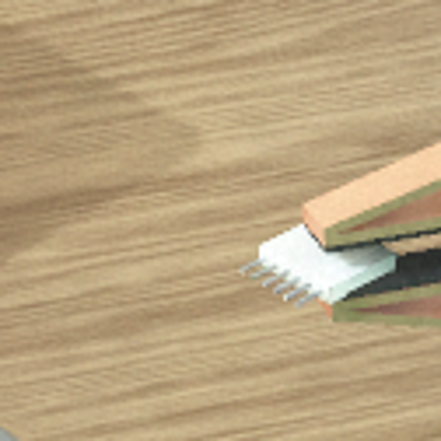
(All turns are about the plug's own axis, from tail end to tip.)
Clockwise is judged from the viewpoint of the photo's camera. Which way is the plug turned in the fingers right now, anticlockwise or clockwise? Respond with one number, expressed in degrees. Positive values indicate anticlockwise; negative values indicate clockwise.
-19
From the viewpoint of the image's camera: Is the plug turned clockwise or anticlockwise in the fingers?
clockwise
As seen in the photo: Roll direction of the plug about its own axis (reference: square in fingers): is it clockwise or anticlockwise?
clockwise
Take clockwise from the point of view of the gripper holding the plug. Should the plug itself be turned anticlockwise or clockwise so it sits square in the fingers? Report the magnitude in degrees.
clockwise, 19°
